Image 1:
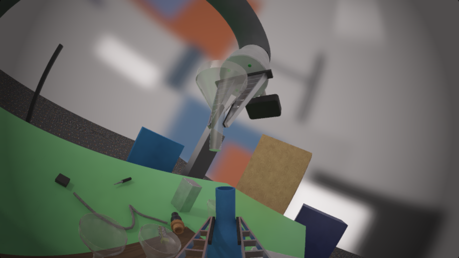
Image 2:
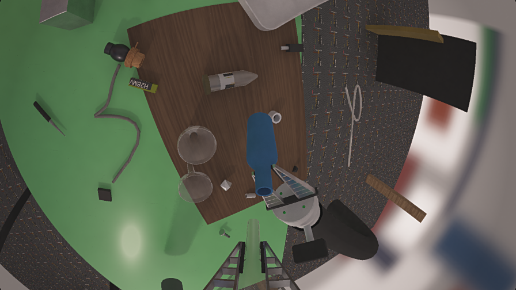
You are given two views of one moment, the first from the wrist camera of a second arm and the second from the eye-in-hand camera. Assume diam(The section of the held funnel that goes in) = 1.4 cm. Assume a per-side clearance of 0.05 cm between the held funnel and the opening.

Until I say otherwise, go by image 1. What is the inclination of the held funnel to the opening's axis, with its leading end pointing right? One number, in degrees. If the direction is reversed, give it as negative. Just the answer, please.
-4

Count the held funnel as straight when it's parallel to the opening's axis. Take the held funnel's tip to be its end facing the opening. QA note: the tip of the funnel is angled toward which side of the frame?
Left

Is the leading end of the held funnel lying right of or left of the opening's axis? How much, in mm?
9.9 mm left

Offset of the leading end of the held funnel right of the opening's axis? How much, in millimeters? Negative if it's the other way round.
-9.9

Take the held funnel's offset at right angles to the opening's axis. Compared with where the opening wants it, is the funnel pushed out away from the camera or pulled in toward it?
Pushed out

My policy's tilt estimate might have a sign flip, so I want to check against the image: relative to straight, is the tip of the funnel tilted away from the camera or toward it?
The tip is tilted toward the camera.

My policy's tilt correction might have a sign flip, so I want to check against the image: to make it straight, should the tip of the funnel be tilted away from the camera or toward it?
The tip should be tilted away from the camera.
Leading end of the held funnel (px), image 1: (215, 150)
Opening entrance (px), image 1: (225, 188)
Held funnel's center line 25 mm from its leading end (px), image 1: (217, 126)
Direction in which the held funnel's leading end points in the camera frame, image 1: [-0.06, 0.95, -0.31]
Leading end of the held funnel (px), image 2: (253, 221)
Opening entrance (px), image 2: (264, 191)
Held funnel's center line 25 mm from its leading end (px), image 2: (252, 244)
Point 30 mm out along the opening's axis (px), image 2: (265, 216)
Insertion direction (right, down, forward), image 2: [-0.03, -0.66, 0.75]
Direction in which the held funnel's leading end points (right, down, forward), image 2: [0.00, -0.51, 0.86]
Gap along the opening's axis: 36.1 mm
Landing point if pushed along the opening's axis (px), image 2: (252, 191)
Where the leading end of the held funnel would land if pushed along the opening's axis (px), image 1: (215, 186)

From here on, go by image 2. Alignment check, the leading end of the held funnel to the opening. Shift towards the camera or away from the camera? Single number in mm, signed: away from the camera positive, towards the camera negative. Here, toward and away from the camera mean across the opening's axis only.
1.5
